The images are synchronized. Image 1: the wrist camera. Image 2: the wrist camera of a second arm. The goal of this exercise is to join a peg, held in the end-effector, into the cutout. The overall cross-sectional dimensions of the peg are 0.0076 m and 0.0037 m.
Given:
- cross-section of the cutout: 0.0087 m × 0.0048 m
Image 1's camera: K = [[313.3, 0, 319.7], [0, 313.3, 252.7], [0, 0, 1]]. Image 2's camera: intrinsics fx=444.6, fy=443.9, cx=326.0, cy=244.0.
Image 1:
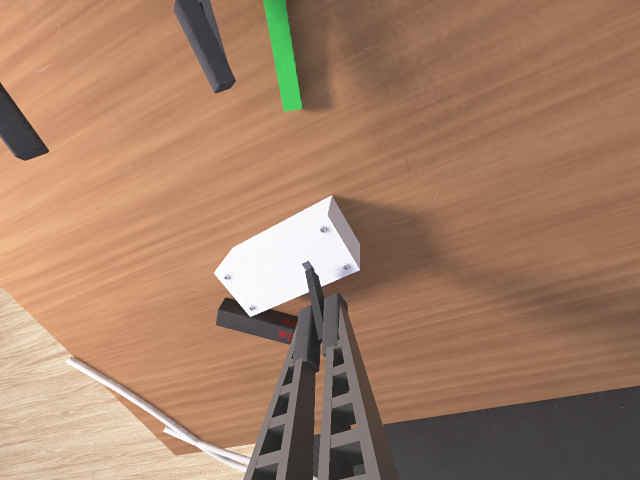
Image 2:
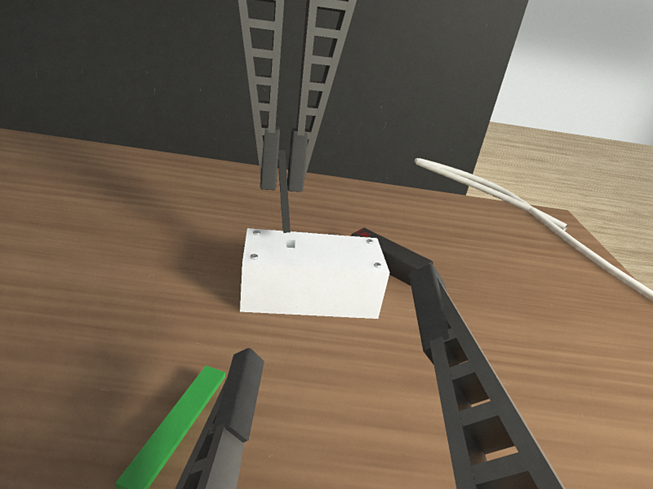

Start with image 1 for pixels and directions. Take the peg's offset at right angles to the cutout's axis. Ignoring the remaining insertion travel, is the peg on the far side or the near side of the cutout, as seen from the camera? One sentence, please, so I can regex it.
It is on the near side.
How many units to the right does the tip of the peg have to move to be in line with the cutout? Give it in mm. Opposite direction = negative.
-2.2
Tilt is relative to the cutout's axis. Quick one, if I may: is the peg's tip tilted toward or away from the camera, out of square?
Toward
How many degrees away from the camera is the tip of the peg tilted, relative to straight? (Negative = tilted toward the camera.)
-7°
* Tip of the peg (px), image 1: (311, 273)
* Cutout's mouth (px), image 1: (309, 268)
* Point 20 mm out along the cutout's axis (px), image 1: (303, 289)
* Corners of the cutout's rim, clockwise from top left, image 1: (301, 263), (308, 260), (316, 272), (309, 275)
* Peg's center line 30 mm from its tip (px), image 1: (321, 318)
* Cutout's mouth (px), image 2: (290, 243)
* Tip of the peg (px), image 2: (286, 231)
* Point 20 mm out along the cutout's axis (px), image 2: (294, 211)
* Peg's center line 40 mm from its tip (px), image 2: (281, 155)
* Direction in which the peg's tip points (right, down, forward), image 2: [0.04, 0.97, 0.25]
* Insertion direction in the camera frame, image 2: [-0.13, 0.85, 0.50]
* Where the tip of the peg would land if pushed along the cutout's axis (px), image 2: (285, 243)
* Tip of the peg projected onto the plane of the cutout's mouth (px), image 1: (313, 266)
